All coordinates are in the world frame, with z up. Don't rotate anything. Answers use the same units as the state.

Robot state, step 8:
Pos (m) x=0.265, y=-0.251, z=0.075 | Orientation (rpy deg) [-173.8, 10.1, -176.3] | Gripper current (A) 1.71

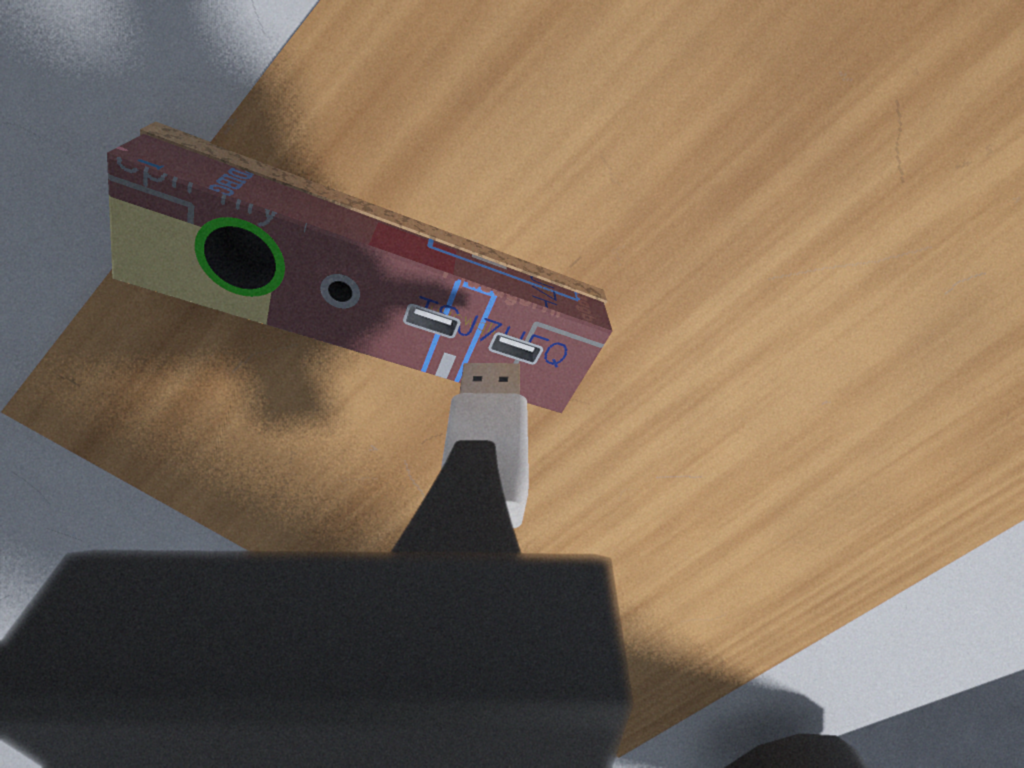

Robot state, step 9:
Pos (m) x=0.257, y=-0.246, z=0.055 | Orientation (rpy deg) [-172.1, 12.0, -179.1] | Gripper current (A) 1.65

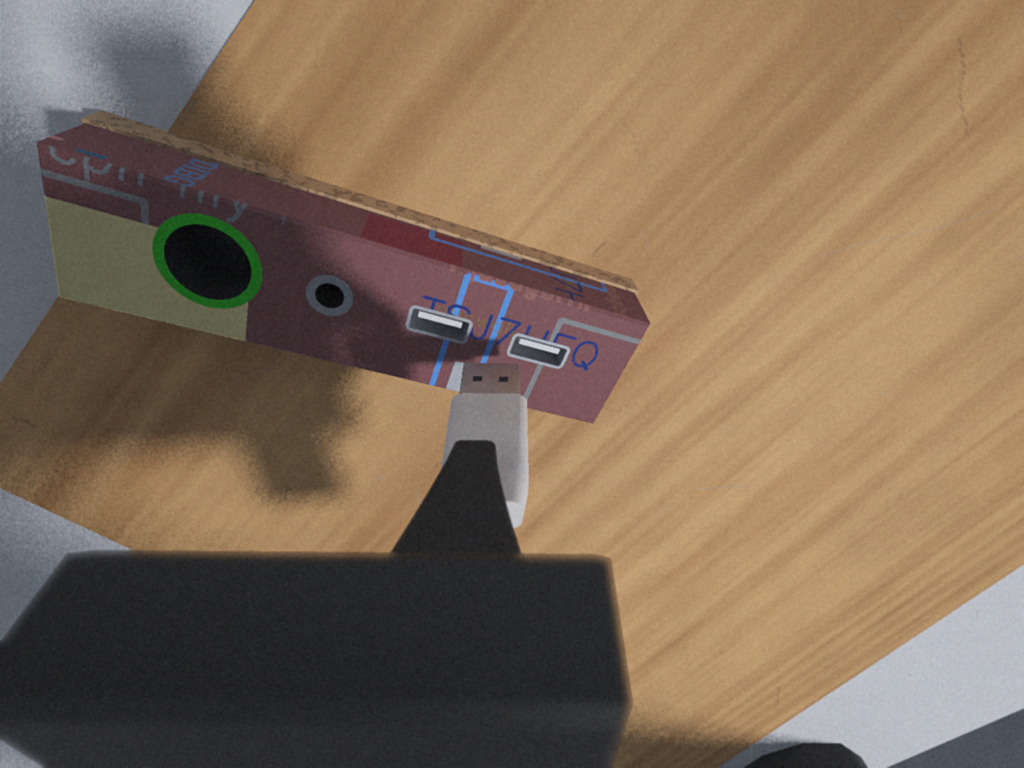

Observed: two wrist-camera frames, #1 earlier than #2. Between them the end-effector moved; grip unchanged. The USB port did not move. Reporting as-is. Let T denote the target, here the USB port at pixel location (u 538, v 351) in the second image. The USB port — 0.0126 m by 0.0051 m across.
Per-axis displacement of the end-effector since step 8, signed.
x=-0.008, y=0.005, z=-0.020
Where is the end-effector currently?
x=0.257, y=-0.246, z=0.055
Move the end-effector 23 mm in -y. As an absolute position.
x=0.257, y=-0.269, z=0.055
